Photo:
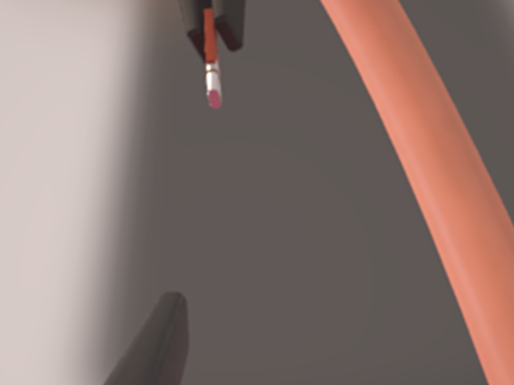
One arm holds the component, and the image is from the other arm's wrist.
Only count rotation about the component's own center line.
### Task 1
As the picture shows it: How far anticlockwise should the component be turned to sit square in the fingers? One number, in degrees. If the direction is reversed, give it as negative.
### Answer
17

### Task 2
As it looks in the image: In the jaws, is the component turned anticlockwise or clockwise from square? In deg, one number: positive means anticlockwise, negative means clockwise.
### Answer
-17

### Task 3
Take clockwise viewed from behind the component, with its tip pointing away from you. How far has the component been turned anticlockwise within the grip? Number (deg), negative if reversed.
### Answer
17

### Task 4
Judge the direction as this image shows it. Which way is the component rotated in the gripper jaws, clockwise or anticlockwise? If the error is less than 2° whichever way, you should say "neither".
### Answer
Clockwise
